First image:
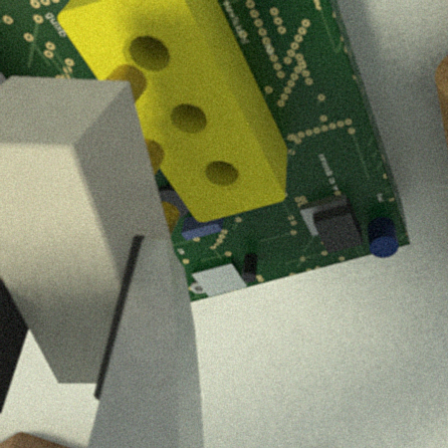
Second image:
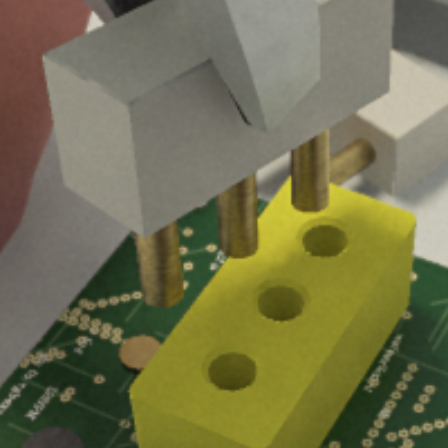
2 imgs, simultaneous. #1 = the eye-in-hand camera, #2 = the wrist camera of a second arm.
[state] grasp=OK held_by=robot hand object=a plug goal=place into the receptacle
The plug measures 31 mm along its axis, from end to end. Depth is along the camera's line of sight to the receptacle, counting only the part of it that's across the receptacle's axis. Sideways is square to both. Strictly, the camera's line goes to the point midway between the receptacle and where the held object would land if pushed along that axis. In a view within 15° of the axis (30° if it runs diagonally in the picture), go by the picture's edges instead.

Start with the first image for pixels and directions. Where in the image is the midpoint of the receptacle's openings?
(188, 121)
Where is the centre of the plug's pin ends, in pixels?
(149, 151)
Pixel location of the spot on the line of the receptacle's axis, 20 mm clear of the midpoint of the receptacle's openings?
(166, 194)
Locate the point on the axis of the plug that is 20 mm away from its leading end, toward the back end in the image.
(101, 226)
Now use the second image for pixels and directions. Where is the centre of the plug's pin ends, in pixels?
(239, 246)
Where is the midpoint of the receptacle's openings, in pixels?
(280, 299)
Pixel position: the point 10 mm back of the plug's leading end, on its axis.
(235, 177)
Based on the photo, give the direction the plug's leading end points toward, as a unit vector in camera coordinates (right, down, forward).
[0.01, 0.69, 0.72]
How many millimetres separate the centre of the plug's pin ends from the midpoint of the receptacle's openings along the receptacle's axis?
7 mm
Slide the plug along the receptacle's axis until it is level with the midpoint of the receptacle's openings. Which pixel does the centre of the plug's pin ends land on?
(241, 283)
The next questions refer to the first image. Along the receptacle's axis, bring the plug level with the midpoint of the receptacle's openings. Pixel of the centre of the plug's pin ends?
(157, 129)
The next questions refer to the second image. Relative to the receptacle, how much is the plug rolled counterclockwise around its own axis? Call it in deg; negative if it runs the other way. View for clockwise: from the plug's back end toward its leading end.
-17
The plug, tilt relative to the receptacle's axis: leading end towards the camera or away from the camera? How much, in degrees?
7° towards
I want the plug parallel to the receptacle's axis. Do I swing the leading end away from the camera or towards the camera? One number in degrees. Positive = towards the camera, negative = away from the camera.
-7
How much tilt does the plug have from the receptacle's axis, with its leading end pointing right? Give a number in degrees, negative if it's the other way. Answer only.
0
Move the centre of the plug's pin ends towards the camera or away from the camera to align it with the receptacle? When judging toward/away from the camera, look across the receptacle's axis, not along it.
towards
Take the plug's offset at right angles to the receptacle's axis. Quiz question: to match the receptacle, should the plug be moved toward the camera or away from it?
Toward it
